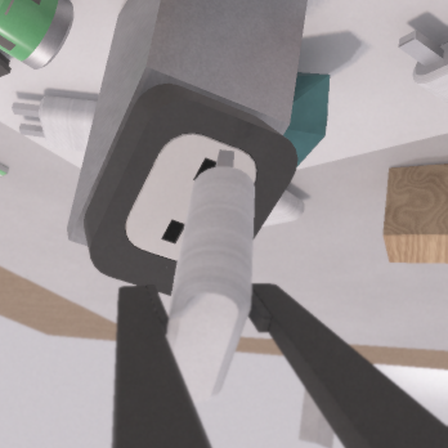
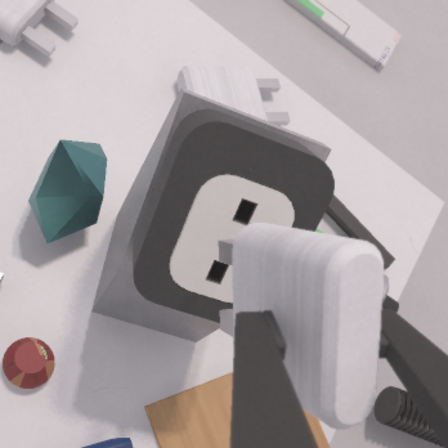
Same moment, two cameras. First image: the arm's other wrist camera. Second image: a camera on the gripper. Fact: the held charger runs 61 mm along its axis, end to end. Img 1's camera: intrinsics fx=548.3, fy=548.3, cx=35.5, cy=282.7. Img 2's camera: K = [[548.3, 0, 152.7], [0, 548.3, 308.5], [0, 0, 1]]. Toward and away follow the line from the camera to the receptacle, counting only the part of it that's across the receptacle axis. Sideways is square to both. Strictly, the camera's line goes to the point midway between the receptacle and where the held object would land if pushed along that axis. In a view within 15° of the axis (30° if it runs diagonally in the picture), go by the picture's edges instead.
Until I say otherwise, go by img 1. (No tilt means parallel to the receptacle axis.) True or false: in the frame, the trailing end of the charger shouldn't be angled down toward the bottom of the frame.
True
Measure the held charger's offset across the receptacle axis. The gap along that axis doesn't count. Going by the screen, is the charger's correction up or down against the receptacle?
The correction is down on the screen.
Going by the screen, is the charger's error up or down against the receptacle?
The error is up on the screen.
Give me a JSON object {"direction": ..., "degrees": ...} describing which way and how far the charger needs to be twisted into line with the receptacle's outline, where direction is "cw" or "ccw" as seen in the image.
{"direction": "cw", "degrees": 20}
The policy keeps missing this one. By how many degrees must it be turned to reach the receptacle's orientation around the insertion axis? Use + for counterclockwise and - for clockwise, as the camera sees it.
-20°
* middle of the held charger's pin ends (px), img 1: [216, 191]
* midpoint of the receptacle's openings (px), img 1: [189, 202]
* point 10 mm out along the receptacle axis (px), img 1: [198, 215]
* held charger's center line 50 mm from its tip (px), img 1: [202, 316]
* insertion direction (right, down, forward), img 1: [-0.02, -0.52, 0.85]
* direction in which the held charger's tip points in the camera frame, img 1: [0.29, -0.69, 0.67]
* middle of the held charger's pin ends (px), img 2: [224, 284]
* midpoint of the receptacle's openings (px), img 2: [230, 243]
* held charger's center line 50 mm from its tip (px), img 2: [325, 327]
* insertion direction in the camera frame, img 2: [-0.04, -0.48, 0.87]
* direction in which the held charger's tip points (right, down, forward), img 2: [-0.34, -0.24, 0.91]
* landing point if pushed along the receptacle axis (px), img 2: [218, 267]
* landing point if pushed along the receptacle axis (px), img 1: [204, 176]
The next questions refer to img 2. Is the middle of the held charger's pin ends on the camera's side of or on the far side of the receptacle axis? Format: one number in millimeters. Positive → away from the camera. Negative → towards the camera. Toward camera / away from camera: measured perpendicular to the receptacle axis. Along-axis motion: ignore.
+7
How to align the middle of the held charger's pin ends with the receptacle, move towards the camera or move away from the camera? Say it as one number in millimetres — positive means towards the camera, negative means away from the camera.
+7
